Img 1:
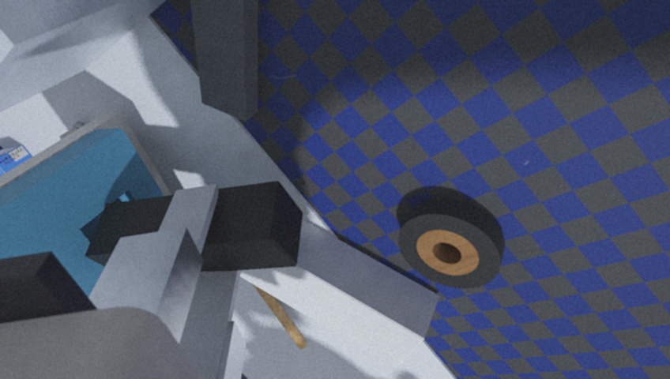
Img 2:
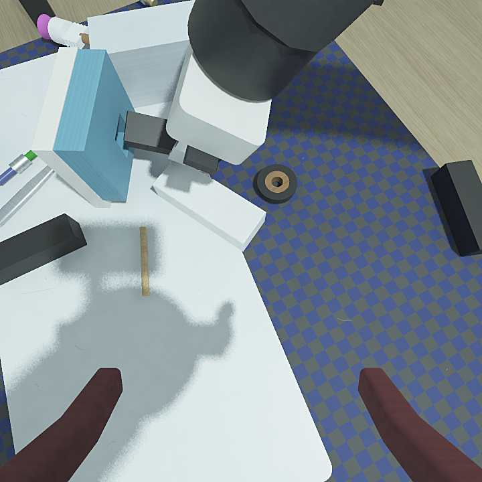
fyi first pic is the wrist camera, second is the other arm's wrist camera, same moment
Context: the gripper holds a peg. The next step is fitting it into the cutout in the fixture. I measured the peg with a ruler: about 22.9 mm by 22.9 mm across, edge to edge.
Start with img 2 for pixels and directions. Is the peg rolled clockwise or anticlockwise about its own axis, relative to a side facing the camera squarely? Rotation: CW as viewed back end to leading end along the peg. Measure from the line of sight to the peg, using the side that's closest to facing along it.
clockwise

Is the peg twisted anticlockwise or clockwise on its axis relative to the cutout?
anticlockwise

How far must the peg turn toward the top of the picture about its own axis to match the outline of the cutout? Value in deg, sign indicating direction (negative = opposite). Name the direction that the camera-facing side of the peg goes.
21

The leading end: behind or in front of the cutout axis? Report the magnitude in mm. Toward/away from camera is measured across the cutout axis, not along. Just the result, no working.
5 mm in front

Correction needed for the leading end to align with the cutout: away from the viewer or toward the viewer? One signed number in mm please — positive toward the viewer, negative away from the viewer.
-5

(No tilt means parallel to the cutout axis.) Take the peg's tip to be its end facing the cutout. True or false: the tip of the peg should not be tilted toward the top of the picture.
True

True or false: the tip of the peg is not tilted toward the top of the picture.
False

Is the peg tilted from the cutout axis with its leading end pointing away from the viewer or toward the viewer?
toward

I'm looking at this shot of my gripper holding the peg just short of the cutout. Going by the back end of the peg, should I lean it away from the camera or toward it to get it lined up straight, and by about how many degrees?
Toward the camera, 13°

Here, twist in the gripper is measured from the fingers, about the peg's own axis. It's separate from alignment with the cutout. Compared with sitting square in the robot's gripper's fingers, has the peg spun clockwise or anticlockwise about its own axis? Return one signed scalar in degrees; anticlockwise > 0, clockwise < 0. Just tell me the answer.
20

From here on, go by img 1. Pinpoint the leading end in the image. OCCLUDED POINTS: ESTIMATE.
(115, 241)

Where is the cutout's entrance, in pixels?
(122, 231)

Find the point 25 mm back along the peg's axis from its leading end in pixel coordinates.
(165, 236)

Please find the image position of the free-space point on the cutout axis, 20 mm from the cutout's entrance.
(152, 236)

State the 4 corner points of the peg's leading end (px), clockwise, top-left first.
(105, 206), (140, 230), (124, 275), (85, 255)

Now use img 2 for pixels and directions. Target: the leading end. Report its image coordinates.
(126, 129)

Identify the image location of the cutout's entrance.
(123, 135)

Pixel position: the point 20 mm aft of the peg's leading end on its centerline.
(152, 134)

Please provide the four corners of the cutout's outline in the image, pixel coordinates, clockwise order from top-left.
(120, 112), (131, 132), (126, 157), (115, 139)

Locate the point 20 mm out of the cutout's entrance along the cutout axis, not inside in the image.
(147, 136)

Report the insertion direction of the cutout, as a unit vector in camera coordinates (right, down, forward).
[-1.00, -0.03, 0.02]

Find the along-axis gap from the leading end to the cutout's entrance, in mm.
5

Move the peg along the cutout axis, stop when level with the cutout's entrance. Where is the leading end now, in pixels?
(120, 128)

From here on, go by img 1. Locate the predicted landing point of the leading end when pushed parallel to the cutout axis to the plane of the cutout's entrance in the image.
(108, 240)
